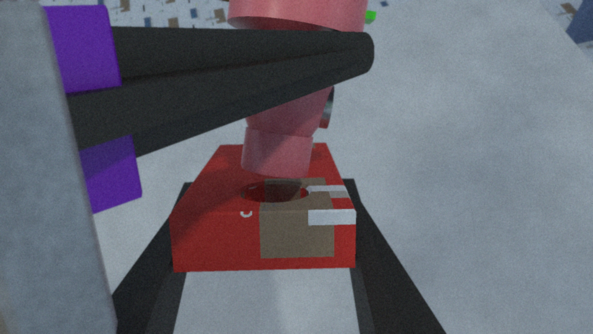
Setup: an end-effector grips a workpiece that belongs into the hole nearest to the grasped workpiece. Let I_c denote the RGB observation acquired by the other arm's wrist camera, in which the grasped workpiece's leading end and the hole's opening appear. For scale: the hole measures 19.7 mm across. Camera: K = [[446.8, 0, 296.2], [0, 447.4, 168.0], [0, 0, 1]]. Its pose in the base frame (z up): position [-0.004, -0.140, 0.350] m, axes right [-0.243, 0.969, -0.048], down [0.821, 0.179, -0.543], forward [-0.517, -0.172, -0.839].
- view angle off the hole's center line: 73 deg
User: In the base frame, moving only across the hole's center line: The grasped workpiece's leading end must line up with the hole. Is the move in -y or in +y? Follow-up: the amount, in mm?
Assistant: 0 mm
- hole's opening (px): (274, 190)
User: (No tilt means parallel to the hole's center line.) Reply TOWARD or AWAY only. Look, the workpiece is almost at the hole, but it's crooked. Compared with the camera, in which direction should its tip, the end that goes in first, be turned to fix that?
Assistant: AWAY
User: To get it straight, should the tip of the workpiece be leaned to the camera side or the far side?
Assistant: Lean it 6° to the far side.
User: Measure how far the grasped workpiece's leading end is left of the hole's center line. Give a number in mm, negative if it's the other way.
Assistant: 0
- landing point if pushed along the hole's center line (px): (274, 190)
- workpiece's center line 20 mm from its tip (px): (284, 101)
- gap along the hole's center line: 6 mm
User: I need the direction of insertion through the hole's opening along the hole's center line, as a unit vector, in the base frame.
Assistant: [0.66, 0.15, -0.74]
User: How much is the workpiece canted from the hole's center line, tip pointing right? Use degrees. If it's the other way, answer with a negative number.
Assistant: -10
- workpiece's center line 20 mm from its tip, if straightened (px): (271, 100)
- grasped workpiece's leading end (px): (274, 171)
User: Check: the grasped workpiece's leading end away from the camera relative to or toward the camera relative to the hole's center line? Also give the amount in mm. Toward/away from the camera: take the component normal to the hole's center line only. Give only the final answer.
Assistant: 0 mm
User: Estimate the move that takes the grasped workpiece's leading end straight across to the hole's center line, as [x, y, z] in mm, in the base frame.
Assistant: [0.0, 0.1, 0.1]
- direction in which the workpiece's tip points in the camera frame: [-0.15, 0.98, 0.13]
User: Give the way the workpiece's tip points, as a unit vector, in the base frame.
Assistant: [0.77, 0.01, -0.64]
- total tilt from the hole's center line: 12 deg
